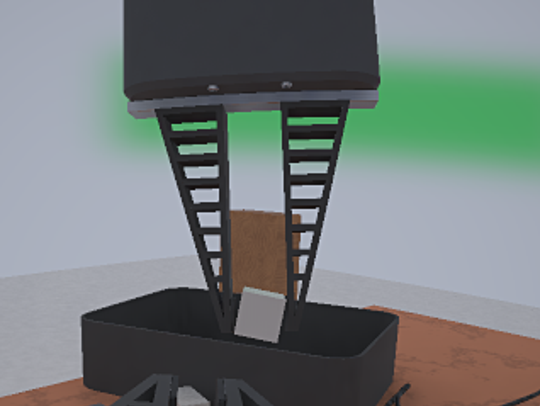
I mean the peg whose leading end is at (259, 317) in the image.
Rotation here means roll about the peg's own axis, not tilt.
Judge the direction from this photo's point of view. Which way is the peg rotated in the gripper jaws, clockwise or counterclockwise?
Clockwise

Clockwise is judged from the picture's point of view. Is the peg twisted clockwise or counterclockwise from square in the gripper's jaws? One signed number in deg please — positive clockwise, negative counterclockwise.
13

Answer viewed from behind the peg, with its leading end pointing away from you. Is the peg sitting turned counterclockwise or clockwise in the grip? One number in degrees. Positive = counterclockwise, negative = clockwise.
13

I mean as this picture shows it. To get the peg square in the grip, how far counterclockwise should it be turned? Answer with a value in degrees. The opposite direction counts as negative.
13
